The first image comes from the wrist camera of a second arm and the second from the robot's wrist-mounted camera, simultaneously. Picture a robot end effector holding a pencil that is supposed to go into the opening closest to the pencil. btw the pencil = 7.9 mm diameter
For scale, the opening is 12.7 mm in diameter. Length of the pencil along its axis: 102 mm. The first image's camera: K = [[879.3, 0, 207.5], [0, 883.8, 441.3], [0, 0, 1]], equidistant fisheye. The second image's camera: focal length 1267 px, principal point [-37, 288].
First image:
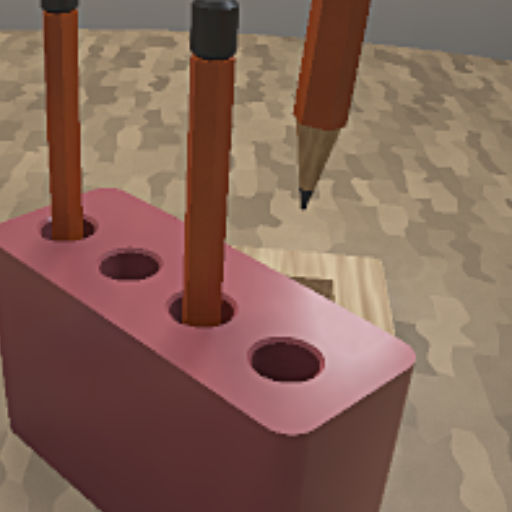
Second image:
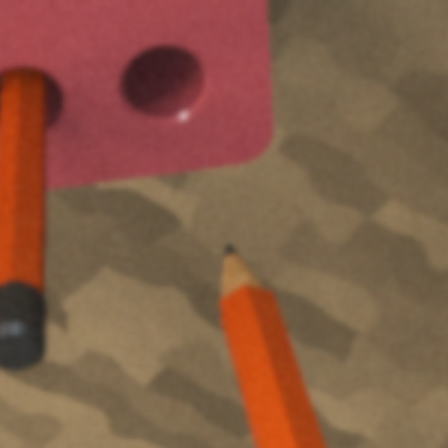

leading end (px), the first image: [303, 208]
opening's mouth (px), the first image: [285, 359]
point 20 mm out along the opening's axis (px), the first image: [296, 262]
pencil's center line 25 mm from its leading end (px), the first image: [332, 51]
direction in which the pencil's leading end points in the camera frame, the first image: [-0.11, 0.73, 0.67]
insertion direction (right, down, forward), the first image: [-0.04, 0.75, 0.66]
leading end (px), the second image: [228, 246]
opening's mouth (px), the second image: [164, 85]
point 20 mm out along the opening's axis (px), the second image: [173, 153]
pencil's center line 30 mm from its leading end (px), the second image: [271, 385]
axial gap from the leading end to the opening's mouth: 34.3 mm
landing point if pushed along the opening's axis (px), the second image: [204, 119]
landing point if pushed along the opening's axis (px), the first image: [282, 389]

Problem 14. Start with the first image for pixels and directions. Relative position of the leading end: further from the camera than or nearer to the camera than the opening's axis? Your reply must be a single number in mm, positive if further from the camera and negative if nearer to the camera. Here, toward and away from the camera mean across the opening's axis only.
-9.2

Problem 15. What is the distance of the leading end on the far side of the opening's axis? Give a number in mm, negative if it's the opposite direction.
-9.2

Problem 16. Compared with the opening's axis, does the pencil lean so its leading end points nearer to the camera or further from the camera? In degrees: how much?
further, 1°

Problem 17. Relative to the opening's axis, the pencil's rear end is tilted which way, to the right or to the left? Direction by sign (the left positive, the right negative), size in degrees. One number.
-4

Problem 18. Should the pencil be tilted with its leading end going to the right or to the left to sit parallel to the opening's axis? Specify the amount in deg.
right, 4°

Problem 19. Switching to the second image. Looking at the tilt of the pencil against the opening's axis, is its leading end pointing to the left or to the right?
left

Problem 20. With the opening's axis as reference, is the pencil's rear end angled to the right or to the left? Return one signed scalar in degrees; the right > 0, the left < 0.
4

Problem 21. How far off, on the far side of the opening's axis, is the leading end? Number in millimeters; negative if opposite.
7.4
